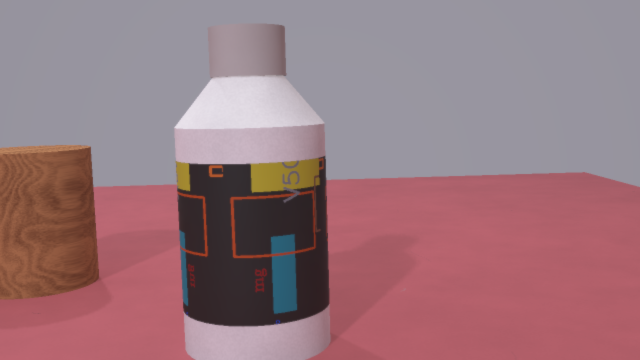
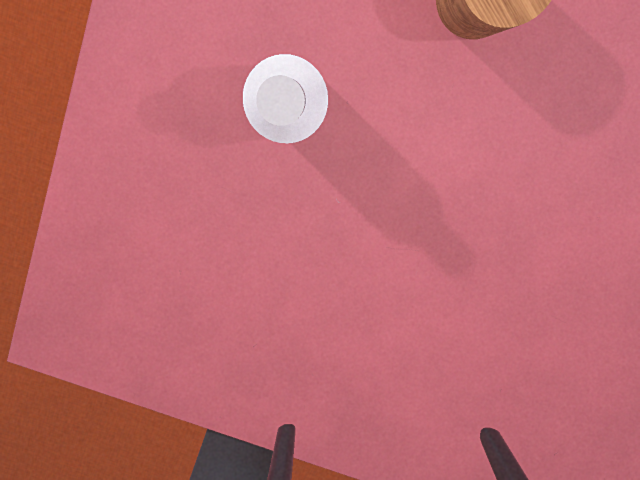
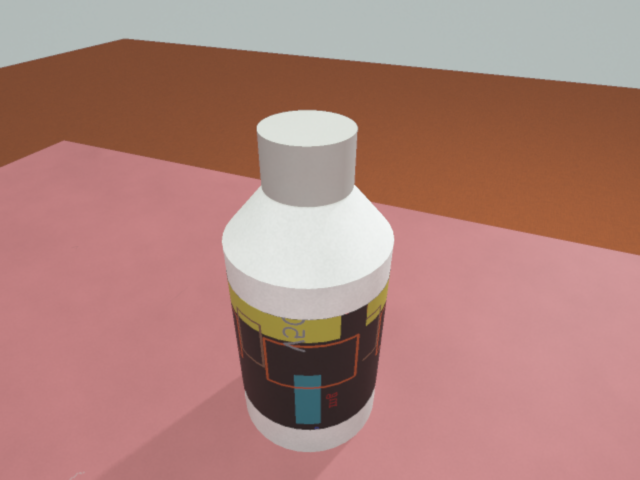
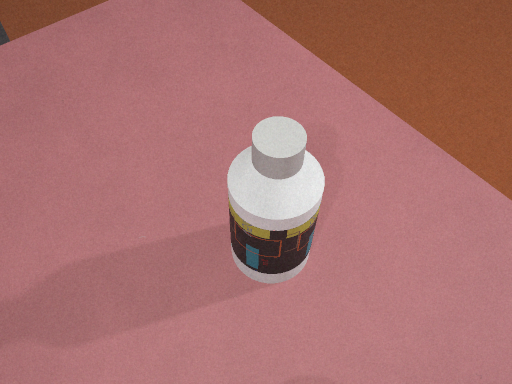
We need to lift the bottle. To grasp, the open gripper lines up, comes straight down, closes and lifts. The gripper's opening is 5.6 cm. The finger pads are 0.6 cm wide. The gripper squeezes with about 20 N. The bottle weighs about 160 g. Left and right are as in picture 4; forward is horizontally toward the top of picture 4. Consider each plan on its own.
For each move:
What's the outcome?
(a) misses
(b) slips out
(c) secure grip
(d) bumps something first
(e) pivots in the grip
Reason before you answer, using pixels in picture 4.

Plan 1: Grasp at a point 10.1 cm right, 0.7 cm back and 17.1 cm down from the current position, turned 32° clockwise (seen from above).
Open fingertips: (224, 168) and (317, 128)
Their height above the table: 11.1 cm
Way in: clear.
The fingers overlap it by 0.7 cm from their tips.
Width at the pads: 2.7 cm
Once gripped, the pads press on it head-on.
Weight: about 160 g
Center of mass: (273, 209), 0.1 cm horizontally from the middle of where it's gripped
The pads can hold that.
Answer: c

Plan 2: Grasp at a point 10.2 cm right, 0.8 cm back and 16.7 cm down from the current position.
Open fingertips: (247, 183) and (298, 110)
Their height above the table: 11.6 cm
Way in: clear.
The fingers overlap it by 0.3 cm from their tips.
Width at the pads: 2.7 cm
Once gripped, the pads press on it head-on.
Weight: about 160 g
Center of mass: (273, 209), 0.1 cm horizontally from the middle of where it's gripped
The pads can hold that.
Answer: c
